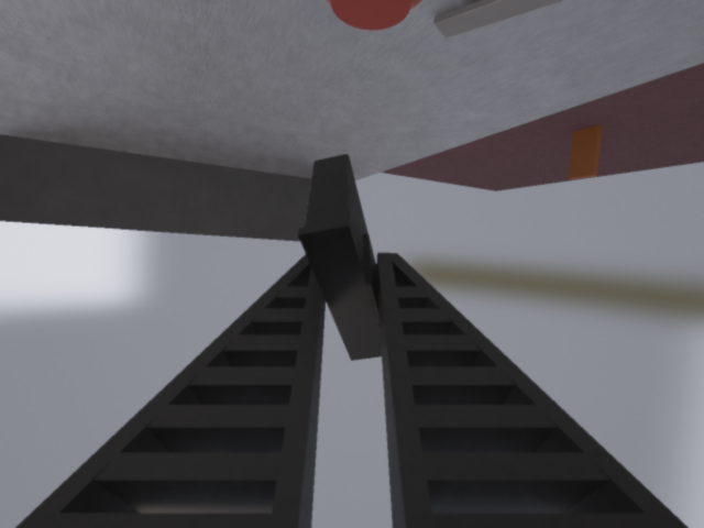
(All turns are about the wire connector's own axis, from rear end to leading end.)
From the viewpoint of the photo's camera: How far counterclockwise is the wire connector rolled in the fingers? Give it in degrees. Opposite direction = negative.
+13

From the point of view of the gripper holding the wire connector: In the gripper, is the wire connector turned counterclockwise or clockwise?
counterclockwise

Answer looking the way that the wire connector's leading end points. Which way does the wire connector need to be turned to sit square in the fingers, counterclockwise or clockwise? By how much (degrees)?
13° clockwise
